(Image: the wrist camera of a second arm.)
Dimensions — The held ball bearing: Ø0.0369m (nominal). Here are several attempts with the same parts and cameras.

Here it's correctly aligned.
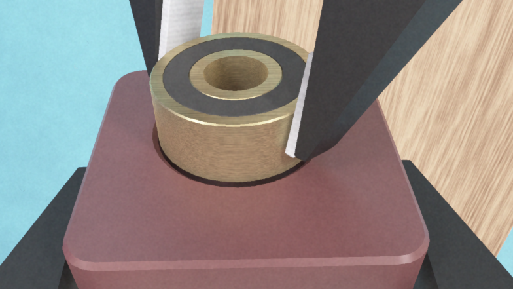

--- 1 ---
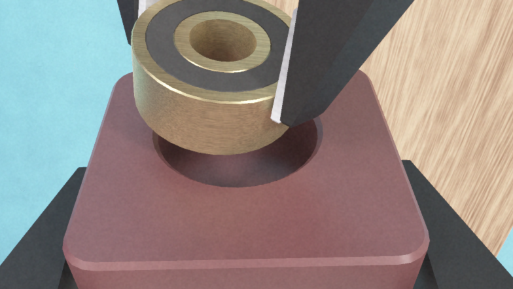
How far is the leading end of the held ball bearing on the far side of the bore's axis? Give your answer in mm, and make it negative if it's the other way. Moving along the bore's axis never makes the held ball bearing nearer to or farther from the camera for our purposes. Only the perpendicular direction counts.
2.8
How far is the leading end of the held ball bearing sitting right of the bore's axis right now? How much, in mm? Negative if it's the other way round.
-4.4
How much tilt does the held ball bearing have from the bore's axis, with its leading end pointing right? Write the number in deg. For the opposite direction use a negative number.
-8
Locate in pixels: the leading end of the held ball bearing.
[216, 92]
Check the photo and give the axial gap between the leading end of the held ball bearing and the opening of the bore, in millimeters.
8.0 mm

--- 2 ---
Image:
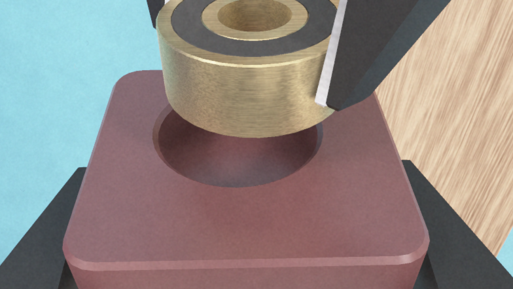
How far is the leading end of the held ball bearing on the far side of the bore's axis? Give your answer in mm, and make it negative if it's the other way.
-4.3
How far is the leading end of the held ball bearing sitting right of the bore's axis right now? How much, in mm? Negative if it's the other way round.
4.0
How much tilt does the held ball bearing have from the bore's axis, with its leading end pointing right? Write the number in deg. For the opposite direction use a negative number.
0
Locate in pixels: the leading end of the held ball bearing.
[254, 81]
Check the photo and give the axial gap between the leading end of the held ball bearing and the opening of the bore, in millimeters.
15.3 mm

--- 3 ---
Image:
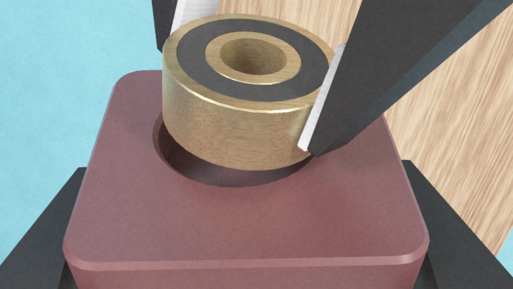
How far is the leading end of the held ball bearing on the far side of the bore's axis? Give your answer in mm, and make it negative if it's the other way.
-1.5
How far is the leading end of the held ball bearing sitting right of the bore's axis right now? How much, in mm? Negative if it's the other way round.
1.8
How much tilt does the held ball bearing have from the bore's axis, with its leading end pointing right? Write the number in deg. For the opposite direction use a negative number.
-7
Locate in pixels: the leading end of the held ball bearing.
[245, 112]
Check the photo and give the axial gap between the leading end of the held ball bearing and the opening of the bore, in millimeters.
5.3 mm

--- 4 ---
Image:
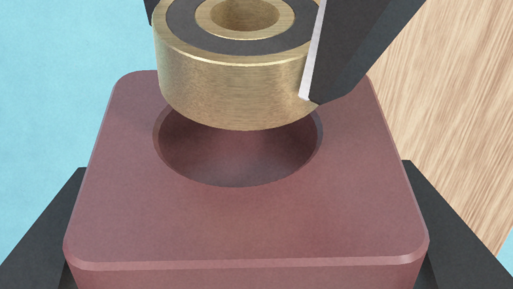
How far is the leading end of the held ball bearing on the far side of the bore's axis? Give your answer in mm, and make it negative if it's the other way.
1.7
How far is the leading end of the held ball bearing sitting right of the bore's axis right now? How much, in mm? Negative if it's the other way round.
1.7
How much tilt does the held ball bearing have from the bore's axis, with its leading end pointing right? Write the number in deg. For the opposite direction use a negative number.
-2
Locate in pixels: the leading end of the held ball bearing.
[243, 76]
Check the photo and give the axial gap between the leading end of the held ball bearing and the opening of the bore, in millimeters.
12.8 mm

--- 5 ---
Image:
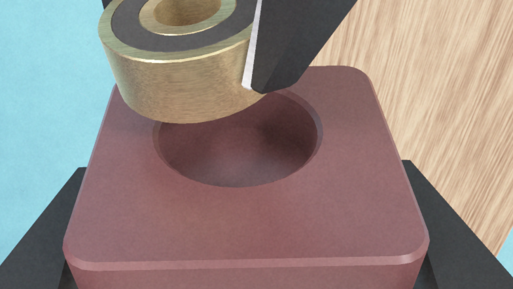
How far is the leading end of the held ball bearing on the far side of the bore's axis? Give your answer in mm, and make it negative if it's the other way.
5.0
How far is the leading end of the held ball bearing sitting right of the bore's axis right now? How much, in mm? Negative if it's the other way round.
-7.6
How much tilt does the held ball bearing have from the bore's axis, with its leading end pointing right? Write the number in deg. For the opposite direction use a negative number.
6
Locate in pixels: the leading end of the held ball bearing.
[200, 67]
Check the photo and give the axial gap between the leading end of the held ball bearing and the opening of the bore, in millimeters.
13.5 mm

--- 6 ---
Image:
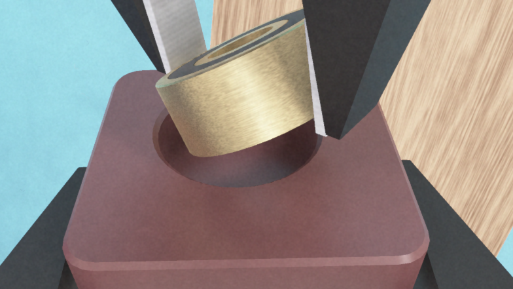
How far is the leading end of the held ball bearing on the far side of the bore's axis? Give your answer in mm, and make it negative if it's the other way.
-10.0
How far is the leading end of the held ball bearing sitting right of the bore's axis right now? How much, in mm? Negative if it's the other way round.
7.2
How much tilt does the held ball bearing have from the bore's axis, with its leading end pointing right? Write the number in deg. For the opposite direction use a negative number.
24
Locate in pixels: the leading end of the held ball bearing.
[270, 110]
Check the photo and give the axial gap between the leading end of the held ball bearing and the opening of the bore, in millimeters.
12.2 mm
